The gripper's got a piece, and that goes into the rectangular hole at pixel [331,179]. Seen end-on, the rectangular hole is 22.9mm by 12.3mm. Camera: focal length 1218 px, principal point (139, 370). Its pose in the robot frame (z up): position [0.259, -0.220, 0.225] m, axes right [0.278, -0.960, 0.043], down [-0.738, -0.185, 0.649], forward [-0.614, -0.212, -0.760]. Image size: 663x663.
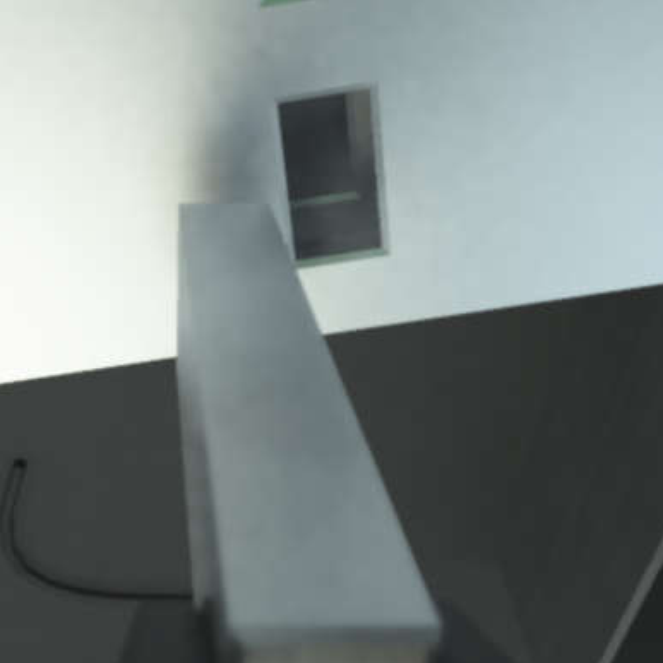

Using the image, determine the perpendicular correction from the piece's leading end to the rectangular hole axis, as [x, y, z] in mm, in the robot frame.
[13.7, -12.4, -1.7]

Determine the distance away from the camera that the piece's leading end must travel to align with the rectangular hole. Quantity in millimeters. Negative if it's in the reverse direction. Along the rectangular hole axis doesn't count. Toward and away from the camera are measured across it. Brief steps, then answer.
Tip at (221, 283), rectangular hole at (331, 179)
Gap along the axis ≈ 12.6 mm
Pushed straight in, it lands at (215, 248)
Its miss has a component of 31.1 px away from the camera
Scale that way ≈ 6.79 px/mm
Offset = 31.1 / 6.79 = 4.6 mm
Final answer: -4.6

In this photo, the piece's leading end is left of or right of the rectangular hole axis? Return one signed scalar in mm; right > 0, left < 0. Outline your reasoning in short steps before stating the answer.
Tip at (221, 283), rectangular hole at (331, 179)
Gap along the axis ≈ 12.6 mm
Pushed straight in, it lands at (215, 248)
Its miss has a component of 131.6 px left
Scale that way ≈ 7.31 px/mm
Offset = 131.6 / 7.31 = 18.0 mm
Final answer: -18.0

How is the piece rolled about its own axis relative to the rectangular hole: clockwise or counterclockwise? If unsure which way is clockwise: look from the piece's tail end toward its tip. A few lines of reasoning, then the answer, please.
Across its tip, its midline runs from (183, 283) to (258, 283)
Matched to the rectangular hole, that would run from (183, 289) to (258, 278)
So it's rolled about 9° clockwise
Final answer: Clockwise

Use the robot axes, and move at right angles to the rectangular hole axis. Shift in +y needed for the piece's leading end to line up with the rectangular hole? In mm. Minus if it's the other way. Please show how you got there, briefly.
Move right ≈ 18.0 mm, along [0.56, -0.83, -0.04]
Move away from the camera ≈ -4.6 mm, along [-0.80, -0.55, 0.23]
y: 18.0 × -0.83 + -4.6 × -0.55 = -12.4 mm
Final answer: -12.4

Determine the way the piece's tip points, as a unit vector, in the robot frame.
[-0.30, -0.13, -0.95]

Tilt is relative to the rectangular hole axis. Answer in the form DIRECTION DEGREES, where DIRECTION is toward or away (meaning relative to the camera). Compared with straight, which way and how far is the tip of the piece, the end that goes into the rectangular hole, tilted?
away 5

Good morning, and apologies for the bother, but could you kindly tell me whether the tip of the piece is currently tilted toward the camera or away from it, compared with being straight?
Away

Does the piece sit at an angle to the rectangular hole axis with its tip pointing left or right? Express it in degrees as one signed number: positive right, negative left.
-1
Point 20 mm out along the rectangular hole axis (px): (355, 231)
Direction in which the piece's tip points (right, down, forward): [0.00, -0.37, 0.93]
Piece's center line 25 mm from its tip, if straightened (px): (235, 371)
